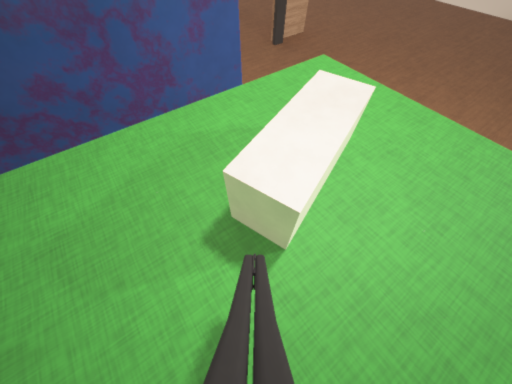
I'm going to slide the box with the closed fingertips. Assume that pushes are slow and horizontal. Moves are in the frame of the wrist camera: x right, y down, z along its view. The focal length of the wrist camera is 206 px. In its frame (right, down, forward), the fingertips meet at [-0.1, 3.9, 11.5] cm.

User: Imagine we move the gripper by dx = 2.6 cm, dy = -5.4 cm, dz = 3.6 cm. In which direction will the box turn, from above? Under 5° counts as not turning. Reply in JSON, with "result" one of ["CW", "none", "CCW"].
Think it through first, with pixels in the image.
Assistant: The push goes from [254, 260] to [290, 171].
In the image, it goes mostly up.
The center of mass is at [304, 150]. Projected to the push's height, it's at [311, 126].
The push's line passes through the center of mass.
Pushing up, through the center of mass, slides it with almost no turn.
Answer: {"result": "none"}

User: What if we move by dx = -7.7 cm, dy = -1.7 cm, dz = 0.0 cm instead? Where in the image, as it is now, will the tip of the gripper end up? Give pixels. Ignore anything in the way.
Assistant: [117, 230]
